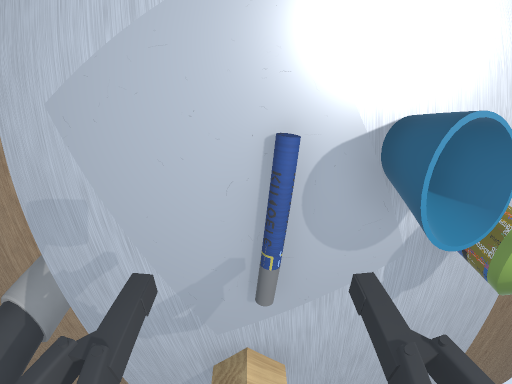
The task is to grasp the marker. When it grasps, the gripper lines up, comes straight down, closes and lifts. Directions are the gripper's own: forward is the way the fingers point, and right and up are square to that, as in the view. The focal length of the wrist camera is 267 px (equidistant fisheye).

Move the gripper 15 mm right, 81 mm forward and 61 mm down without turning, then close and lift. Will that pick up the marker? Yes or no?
Yes
